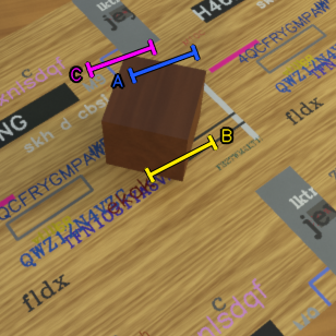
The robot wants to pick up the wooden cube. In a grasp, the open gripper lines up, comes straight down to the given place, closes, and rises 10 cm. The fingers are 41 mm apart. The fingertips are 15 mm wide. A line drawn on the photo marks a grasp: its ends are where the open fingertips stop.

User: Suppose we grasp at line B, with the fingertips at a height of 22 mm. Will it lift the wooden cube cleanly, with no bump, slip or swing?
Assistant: No.
